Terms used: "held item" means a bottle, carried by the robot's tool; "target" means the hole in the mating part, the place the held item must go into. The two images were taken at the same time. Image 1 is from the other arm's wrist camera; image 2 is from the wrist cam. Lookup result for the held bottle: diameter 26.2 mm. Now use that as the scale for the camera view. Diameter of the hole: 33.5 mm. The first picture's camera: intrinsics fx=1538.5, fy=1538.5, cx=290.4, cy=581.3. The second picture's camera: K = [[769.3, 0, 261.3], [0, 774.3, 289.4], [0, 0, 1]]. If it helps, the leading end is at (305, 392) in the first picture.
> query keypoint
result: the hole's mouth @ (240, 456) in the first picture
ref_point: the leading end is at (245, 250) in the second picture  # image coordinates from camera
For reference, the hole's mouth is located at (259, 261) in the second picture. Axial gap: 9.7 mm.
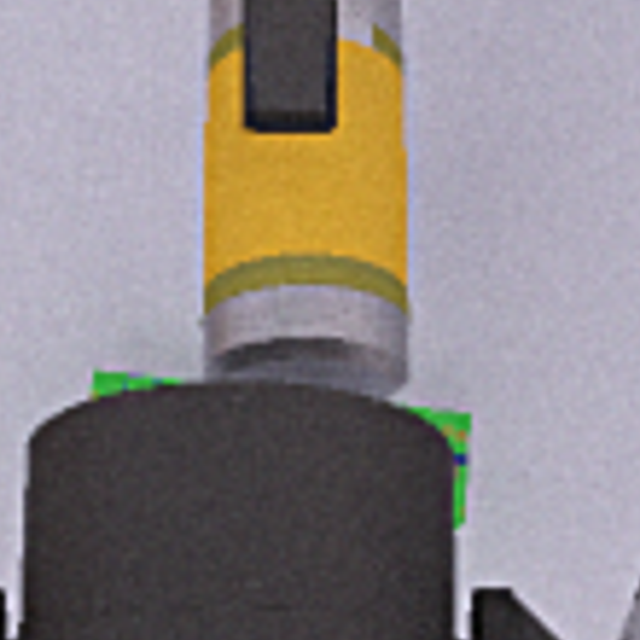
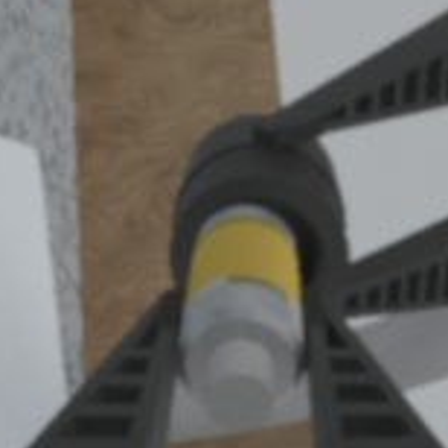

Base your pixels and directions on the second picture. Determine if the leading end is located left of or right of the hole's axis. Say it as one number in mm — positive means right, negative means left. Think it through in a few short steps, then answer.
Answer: Leading end at (245, 250), hole at (259, 261)
Gap along the axis ≈ 9.7 mm
Pushed straight in, it lands at (245, 235)
Its miss has a component of 14.1 px left
Scale that way ≈ 3.58 px/mm
Offset = 14.1 / 3.58 = 3.9 mm
Answer: -3.9
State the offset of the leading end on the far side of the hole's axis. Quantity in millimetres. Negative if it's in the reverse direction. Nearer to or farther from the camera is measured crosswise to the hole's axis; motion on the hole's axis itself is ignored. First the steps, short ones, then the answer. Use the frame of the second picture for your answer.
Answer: The second picture: leading end at (245, 250), hole at (259, 261)
The first picture: leading end at (305, 392), hole at (240, 456)
Let g be the gap along the axis, d the offset away from the second picture's camera, and s the offset to the right in the second picture
s ≈ -3.9 mm
In the second picture it looks -3.1 mm out along the axis: 0.42 g + 0.91 d + 0.02 s = -3.1
In the first picture it looks 8.1 mm out along the axis: 0.95 g - 0.02 d + 0.32 s = 8.1
Solving: g = 9.7 mm, d = -7.8 mm
Answer: -7.8
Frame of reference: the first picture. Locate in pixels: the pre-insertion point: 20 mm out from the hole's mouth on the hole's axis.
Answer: (242, 303)
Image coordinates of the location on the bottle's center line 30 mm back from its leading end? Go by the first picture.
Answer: (305, 175)
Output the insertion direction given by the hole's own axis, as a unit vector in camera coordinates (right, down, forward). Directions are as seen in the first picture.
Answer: [0.00, 0.97, -0.24]
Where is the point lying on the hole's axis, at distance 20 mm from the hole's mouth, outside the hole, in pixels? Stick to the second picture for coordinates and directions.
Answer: (259, 294)
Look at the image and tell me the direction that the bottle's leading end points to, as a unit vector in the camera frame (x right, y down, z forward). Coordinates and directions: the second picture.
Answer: [0.00, -0.46, 0.89]
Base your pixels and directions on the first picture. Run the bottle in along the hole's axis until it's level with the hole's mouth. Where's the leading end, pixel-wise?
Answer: (305, 466)
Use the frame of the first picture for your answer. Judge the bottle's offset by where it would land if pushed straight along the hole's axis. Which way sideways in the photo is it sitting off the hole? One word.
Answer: right
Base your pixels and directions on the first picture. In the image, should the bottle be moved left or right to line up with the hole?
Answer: Left
